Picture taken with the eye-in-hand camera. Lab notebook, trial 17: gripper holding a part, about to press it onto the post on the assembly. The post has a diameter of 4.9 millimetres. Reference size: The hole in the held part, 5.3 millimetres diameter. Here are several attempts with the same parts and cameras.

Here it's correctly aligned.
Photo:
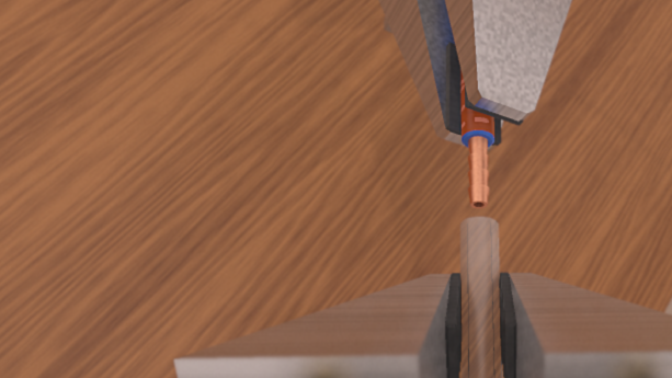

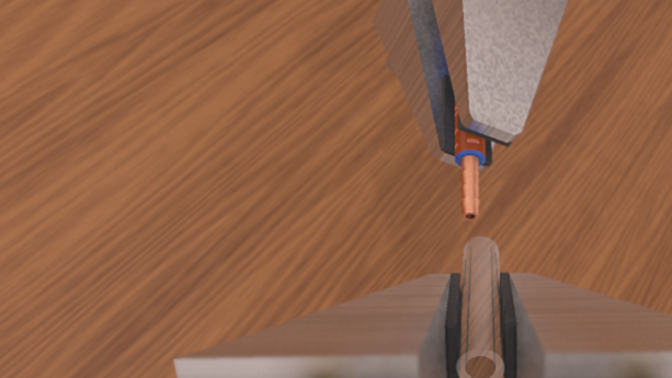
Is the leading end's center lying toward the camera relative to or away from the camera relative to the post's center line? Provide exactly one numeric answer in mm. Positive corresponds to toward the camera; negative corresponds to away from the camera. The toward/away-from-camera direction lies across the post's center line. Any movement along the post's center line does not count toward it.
-1.9

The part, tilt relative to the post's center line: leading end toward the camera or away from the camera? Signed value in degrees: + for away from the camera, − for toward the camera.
35
